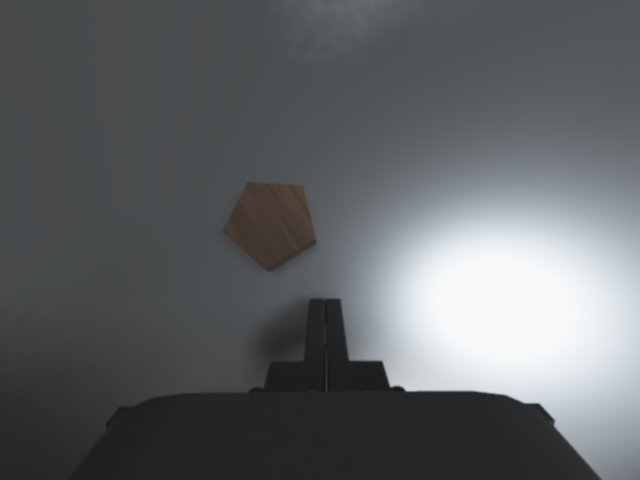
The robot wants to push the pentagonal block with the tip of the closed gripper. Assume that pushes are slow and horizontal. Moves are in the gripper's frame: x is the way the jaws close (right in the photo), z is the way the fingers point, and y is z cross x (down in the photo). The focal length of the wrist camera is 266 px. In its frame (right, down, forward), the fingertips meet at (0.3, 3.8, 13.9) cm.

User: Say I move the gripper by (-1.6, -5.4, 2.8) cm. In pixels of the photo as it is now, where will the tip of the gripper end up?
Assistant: (295, 203)

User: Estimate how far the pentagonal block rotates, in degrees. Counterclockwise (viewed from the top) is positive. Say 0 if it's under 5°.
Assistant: 49

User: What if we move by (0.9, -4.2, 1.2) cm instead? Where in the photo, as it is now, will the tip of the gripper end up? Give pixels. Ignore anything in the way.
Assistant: (340, 228)

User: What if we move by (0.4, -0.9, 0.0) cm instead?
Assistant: (332, 296)

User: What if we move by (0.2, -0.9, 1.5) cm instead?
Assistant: (329, 283)

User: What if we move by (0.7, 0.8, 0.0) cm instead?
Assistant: (338, 325)
